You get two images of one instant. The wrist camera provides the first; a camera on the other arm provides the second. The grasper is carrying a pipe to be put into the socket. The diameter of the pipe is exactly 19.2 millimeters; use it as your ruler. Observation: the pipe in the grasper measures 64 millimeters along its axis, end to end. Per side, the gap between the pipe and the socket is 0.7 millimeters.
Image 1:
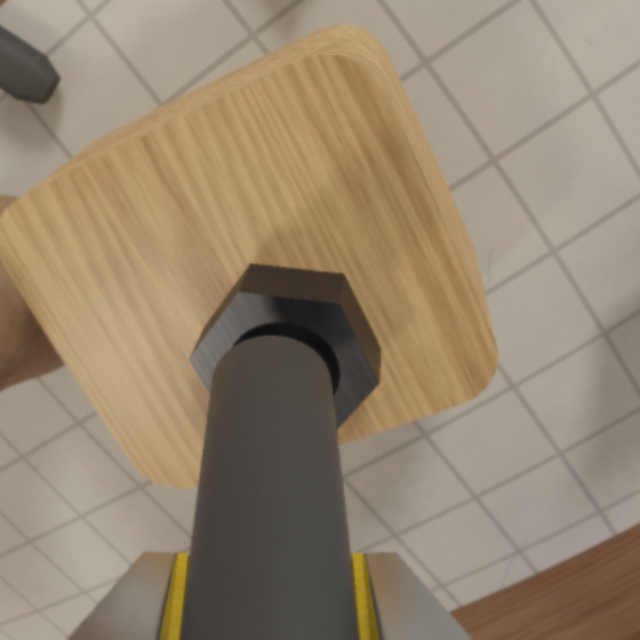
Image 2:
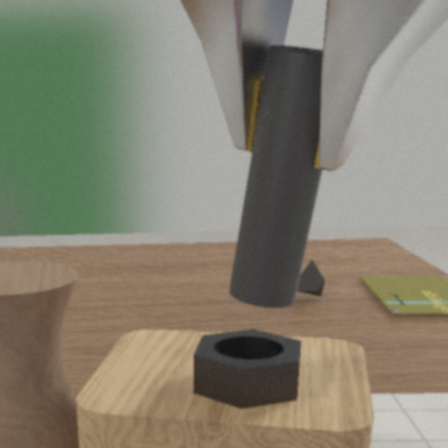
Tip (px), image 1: (271,387)
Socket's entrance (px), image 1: (283,372)
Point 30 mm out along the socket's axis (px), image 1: (255,478)
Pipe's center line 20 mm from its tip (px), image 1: (270,466)
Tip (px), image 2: (261,295)
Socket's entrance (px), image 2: (248,347)
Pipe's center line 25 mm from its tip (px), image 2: (277,209)
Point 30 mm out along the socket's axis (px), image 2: (253,244)
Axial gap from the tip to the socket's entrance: 14.2 mm
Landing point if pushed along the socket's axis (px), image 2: (259,342)
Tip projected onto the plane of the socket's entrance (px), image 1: (283,343)
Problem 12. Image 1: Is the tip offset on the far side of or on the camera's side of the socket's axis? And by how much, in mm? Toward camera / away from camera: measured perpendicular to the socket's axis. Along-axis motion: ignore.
5.8 mm to the camera's side
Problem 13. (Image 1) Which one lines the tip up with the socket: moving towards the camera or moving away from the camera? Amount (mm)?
5.8 mm away
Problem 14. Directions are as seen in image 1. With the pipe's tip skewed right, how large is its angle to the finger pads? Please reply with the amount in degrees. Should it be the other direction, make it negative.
0
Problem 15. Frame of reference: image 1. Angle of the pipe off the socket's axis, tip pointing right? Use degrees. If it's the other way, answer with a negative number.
-8
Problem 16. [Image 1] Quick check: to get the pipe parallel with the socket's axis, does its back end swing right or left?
Left
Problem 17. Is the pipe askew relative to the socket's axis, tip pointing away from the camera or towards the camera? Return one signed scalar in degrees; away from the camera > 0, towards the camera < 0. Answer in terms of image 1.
2
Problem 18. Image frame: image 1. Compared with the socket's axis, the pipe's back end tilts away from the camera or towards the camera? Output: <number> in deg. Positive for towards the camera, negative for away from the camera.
2
